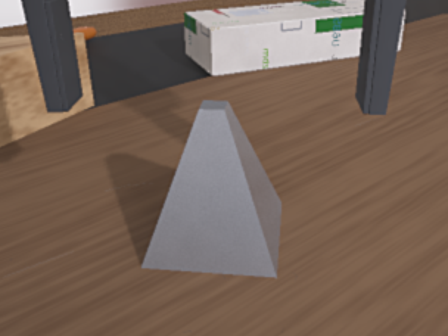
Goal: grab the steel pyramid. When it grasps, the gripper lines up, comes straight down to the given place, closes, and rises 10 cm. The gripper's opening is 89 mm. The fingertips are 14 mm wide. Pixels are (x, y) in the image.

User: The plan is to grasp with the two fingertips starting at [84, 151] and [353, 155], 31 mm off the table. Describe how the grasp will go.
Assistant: It's held firmly, and lifts cleanly.
